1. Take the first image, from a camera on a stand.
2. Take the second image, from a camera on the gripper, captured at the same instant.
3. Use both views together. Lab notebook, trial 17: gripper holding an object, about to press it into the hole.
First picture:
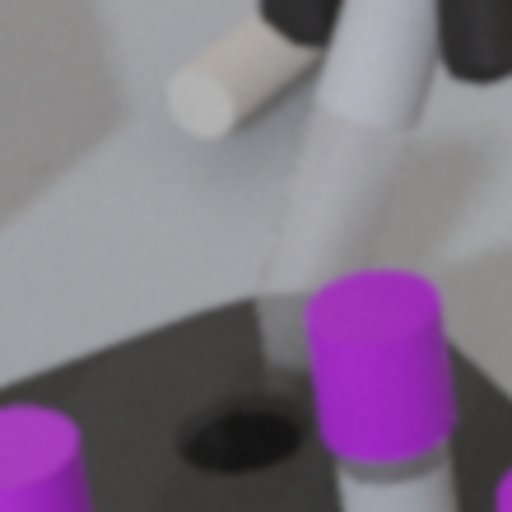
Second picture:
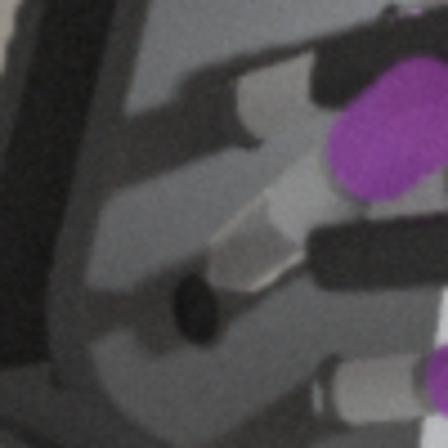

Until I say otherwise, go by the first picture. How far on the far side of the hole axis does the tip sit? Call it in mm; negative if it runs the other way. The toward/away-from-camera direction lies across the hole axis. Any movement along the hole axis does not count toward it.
-1
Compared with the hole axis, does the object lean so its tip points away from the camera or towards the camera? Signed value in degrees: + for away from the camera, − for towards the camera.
-12
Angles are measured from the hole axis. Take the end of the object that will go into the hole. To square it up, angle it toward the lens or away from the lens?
Away from the lens
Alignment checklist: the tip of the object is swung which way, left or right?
left
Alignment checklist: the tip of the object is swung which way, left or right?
left
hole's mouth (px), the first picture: [242, 433]
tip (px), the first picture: [280, 388]
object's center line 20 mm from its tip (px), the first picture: [352, 156]
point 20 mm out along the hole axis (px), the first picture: [210, 223]
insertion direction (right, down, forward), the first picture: [0.03, 0.85, 0.53]
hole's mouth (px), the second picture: [201, 307]
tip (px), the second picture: [216, 277]
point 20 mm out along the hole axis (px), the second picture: [333, 283]
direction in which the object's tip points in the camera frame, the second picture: [-0.24, 0.22, 0.95]
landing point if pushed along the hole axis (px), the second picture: [189, 283]
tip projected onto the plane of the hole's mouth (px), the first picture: [287, 432]
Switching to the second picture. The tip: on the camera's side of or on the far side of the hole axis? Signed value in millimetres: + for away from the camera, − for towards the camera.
-1
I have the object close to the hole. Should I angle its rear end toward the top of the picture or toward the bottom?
Bottom
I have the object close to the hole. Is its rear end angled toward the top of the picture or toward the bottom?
Top
